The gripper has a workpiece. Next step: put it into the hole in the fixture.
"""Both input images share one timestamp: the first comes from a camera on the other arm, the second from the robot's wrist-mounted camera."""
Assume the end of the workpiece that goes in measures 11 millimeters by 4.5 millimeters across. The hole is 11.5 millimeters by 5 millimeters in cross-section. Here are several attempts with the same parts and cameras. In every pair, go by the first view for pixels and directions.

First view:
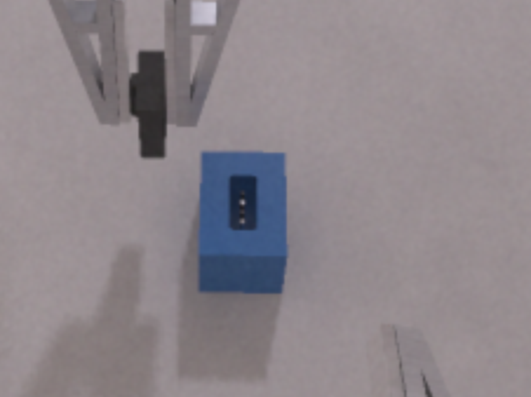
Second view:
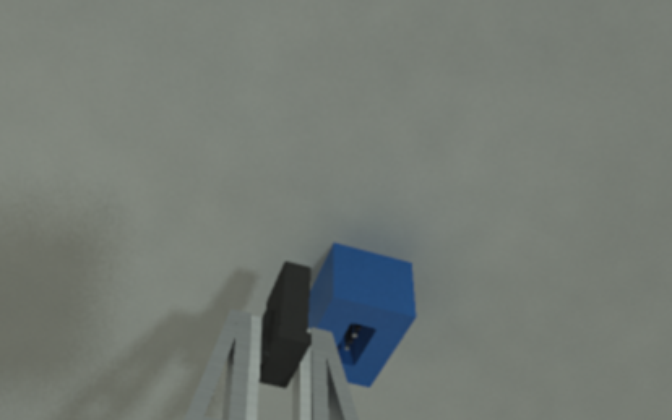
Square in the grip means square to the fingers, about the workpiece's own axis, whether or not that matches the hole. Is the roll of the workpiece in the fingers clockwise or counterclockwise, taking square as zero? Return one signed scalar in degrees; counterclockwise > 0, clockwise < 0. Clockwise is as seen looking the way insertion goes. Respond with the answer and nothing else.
0
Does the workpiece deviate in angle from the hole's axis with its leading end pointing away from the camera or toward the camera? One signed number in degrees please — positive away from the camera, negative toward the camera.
3
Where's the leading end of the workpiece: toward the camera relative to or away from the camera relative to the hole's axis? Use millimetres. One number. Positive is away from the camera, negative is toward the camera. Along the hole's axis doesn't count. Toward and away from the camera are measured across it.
13.5
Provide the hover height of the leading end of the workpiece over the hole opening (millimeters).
2.0 mm

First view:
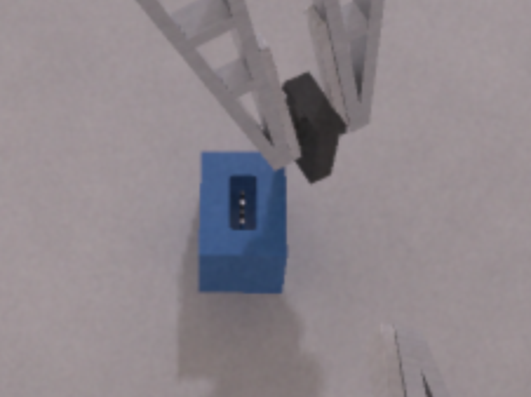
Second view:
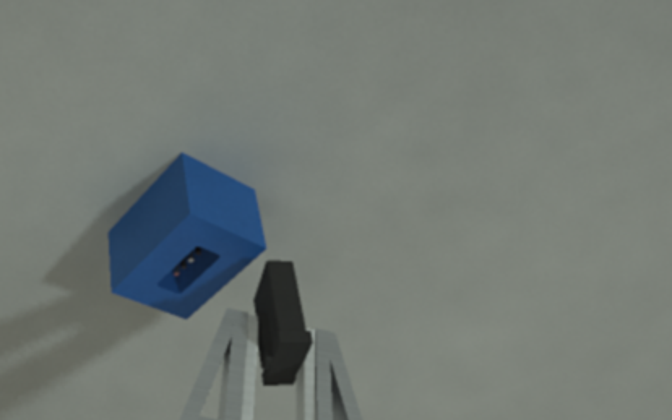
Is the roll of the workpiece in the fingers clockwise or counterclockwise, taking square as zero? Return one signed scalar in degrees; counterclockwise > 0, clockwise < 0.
4
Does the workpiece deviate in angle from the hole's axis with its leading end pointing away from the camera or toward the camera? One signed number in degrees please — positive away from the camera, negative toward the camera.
2
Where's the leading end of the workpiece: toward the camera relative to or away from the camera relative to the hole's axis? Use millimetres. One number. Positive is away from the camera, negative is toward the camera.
8.8
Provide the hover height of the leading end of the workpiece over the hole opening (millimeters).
3.1 mm

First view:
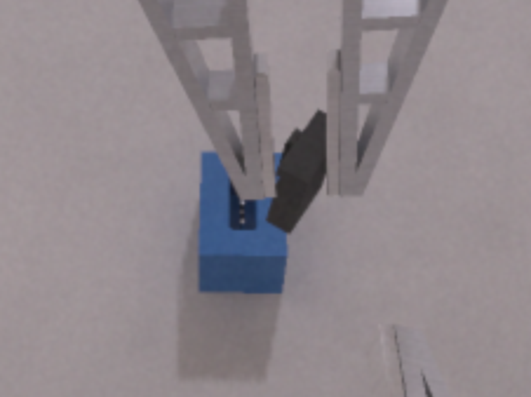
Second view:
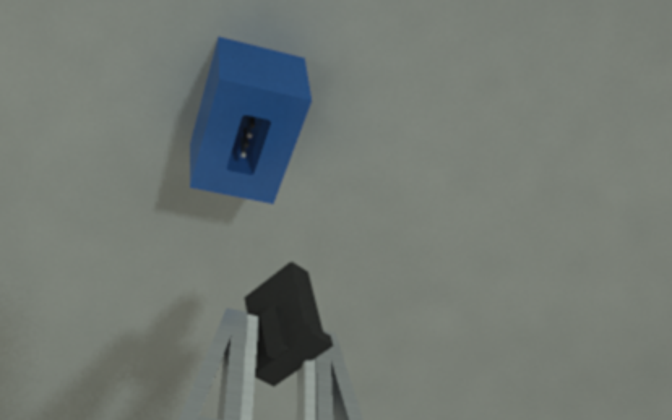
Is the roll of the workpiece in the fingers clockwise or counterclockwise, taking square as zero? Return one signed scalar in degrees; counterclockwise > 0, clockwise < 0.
-30
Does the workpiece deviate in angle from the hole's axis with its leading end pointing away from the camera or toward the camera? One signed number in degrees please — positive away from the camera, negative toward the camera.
0
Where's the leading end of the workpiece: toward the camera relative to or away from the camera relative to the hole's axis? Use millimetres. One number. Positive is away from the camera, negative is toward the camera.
-11.8
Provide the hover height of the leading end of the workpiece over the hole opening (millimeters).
19.0 mm

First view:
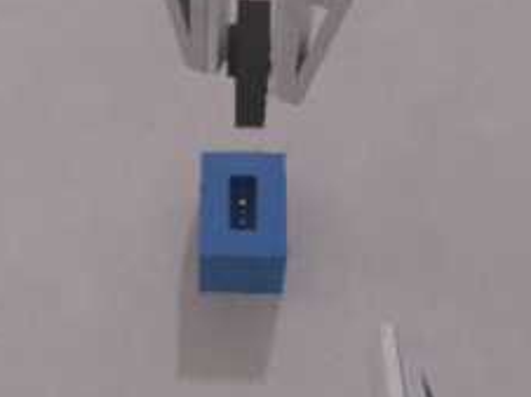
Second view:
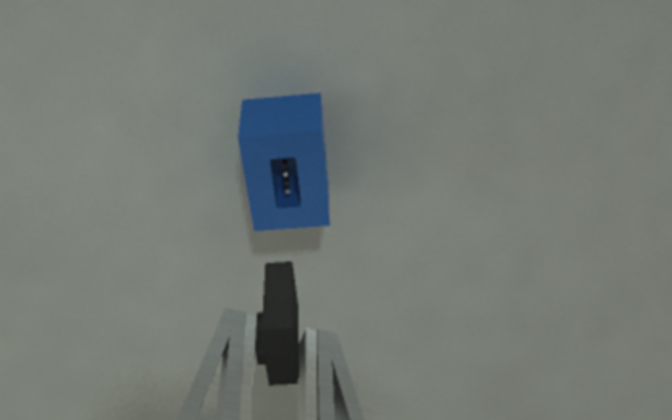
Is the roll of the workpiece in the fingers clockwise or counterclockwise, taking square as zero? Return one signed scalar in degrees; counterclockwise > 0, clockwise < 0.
23
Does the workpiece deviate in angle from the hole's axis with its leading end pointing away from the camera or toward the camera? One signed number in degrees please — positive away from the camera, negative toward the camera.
0
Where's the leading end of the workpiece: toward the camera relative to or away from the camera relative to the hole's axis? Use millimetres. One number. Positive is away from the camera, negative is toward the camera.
0.0
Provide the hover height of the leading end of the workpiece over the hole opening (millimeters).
29.0 mm

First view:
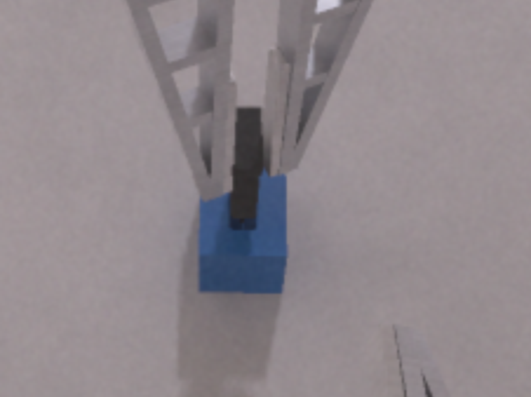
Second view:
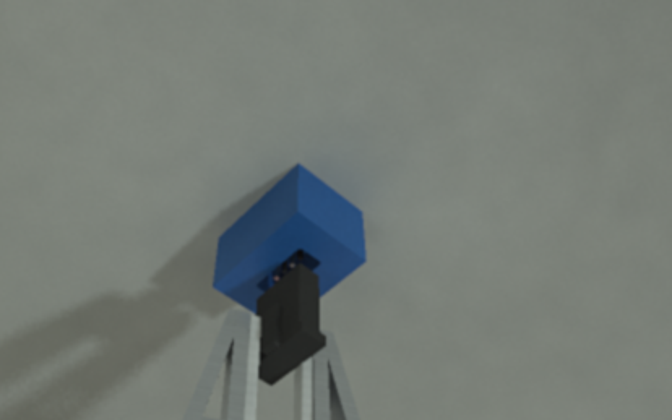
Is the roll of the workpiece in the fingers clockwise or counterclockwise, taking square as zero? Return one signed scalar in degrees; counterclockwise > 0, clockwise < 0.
-24
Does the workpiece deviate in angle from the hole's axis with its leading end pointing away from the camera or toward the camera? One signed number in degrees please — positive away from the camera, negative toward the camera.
0
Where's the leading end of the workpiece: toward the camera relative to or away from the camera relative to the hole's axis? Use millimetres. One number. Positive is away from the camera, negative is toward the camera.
0.0
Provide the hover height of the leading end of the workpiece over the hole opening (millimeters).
3.2 mm

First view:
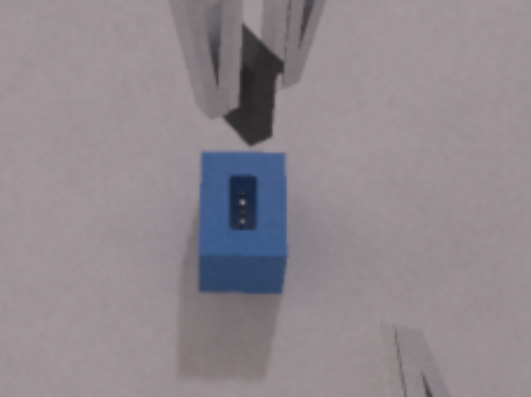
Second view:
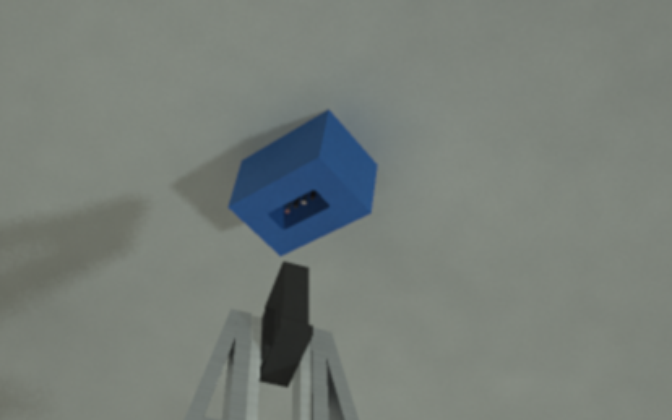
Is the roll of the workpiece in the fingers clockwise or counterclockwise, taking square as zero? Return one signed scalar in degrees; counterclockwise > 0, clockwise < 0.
0
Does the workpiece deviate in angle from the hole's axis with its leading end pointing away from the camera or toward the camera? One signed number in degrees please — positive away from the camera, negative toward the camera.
-10
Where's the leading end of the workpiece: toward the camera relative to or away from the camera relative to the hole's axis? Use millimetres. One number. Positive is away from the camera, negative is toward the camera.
1.9
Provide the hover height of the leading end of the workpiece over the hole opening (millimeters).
20.5 mm
